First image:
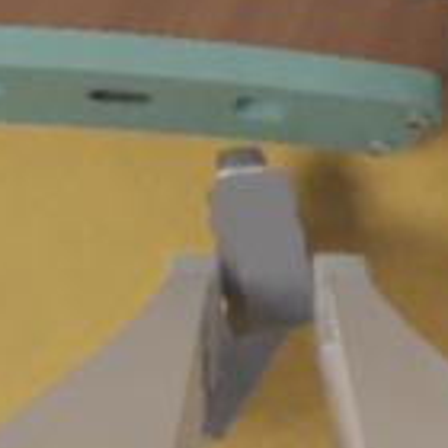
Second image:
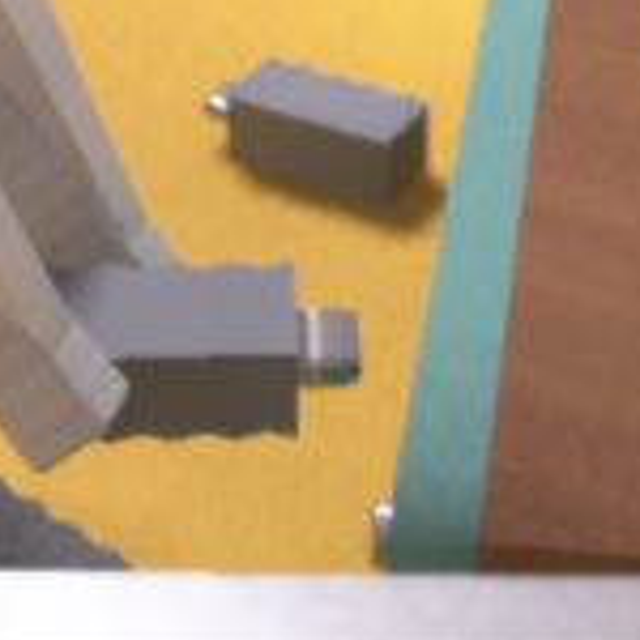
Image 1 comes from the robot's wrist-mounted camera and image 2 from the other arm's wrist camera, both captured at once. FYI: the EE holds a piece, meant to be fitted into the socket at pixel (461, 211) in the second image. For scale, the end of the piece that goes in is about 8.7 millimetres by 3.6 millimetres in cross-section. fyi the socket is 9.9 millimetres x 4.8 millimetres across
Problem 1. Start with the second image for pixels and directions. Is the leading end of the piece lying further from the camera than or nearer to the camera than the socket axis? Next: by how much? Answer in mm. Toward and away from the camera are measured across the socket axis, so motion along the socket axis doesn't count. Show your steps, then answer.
The second image: leading end at (359, 347), socket at (461, 211)
The first image: leading end at (238, 150), socket at (119, 97)
Let g be the gap along the axis, d the offset away from the second image's camera, and s the offset downward in the second image
s ≈ 13.2 mm
In the second image it looks 8.5 mm out along the axis: 1.0 g - 0.08 d = 8.5
In the first image it looks 20.2 mm across the axis (right is positive): -0.83 d + 0.56 s = 20.2
Solving: g = 7.3 mm, d = -15.4 mm
Final answer: 15.4 mm nearer

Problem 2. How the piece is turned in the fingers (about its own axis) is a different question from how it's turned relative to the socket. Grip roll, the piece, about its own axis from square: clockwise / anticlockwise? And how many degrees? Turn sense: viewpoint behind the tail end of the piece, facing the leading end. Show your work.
Across its leading end, its midline runs from (358, 358) to (359, 335)
Square in the fingers, that would run from (359, 362) to (359, 332)
So it's rolled about 19° clockwise
Final answer: 19 degrees clockwise

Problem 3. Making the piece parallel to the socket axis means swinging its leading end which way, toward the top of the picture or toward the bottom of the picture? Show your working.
Leading end at (359, 347)
20 mm back along its center line: (134, 352)
If it were straight, that would be at (141, 331)
The difference has a component of 19.3 px toward the bottom of the picture
At about 11.22 px/mm, that's 19.3 / 11.22 = 1.7 mm
Its tail end leans asin(1.7 / 20) = 5° that way, so its leading end points toward the top of the picture
Final answer: down

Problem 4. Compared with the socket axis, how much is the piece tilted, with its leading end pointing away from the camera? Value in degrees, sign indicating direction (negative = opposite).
11
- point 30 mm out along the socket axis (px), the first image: (108, 280)
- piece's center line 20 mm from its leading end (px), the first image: (262, 267)
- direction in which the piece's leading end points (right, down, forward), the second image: [1.00, -0.02, 0.06]
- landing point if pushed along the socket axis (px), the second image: (438, 352)
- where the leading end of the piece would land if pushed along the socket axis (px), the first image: (239, 109)
